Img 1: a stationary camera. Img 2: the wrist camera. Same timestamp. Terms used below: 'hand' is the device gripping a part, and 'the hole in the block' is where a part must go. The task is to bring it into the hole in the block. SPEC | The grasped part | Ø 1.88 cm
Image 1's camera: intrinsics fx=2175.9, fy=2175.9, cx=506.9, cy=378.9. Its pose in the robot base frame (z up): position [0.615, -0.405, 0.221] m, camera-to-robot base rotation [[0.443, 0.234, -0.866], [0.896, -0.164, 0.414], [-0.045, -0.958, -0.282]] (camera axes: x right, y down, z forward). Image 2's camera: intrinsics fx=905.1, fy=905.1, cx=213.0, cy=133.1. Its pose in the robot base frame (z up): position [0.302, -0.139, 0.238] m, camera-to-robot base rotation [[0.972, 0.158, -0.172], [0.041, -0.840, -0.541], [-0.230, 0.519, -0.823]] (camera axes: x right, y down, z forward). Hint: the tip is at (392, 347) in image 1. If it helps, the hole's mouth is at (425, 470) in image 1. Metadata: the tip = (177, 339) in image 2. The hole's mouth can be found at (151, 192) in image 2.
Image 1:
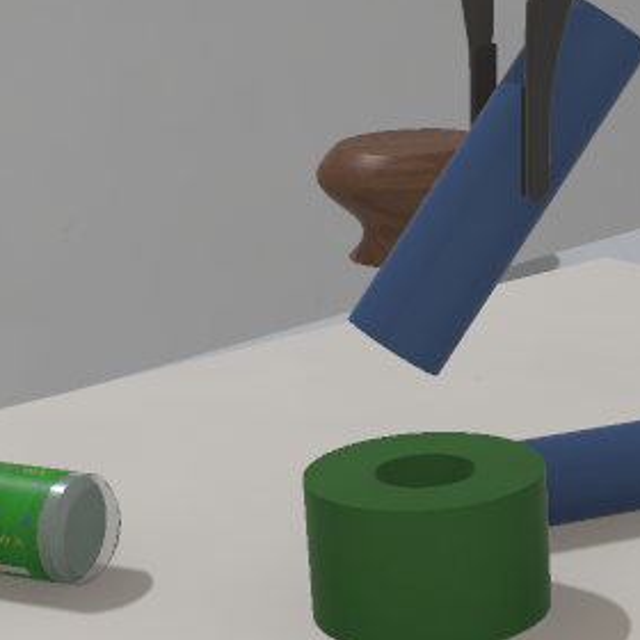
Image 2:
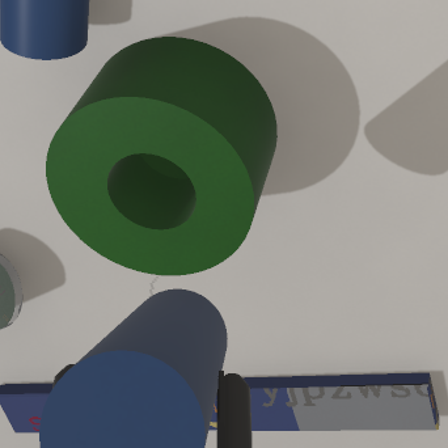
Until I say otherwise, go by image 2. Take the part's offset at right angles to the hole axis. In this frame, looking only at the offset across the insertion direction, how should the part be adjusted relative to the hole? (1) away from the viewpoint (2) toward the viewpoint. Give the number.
2
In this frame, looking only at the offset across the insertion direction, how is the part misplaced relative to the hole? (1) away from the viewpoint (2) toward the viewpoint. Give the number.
1
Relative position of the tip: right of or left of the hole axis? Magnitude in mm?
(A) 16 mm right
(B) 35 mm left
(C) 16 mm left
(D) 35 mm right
A
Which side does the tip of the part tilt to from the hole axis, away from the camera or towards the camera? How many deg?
37° away
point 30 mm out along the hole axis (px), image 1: (416, 315)
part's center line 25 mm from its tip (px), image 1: (470, 227)
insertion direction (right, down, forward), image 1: [0.04, 0.96, 0.28]
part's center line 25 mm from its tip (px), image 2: (163, 364)
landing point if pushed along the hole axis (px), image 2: (212, 243)
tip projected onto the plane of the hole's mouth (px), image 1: (402, 501)
